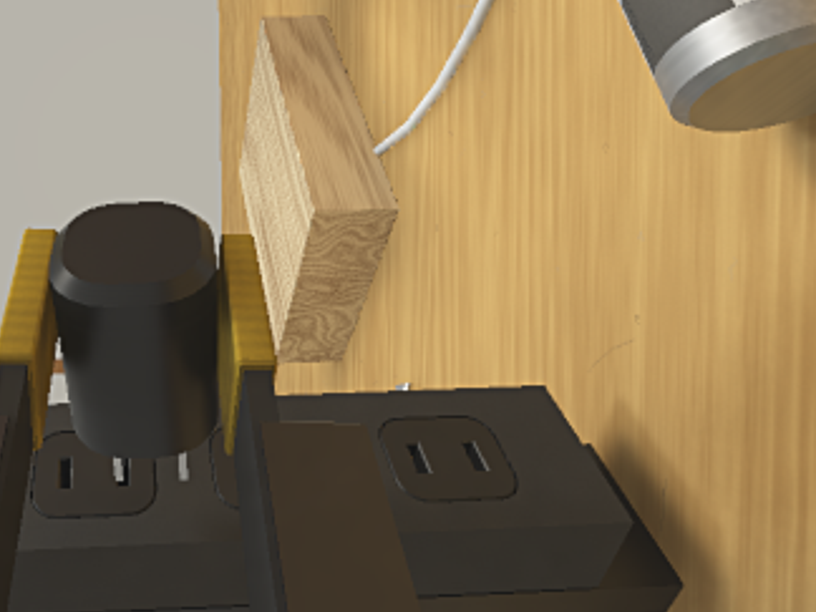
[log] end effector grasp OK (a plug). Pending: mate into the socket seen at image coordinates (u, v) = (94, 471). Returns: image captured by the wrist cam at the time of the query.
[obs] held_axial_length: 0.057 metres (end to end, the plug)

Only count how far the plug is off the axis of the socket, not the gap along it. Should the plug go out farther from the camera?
Yes

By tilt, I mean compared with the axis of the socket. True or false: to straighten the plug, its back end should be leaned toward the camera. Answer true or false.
true

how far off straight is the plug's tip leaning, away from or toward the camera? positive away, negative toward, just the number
-2°

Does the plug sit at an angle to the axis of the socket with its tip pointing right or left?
right

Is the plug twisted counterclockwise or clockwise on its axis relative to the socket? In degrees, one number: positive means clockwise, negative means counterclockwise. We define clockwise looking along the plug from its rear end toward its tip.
3

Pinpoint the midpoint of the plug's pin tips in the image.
(151, 467)

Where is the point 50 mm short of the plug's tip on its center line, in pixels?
(134, 272)

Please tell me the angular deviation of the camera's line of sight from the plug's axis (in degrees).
37 degrees

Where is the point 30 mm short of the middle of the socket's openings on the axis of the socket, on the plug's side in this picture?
(88, 374)

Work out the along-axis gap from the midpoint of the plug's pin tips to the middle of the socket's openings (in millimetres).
11.1 mm

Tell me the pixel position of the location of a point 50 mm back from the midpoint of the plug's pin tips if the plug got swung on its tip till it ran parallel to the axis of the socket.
(152, 276)

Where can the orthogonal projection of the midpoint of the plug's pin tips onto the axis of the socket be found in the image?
(92, 437)
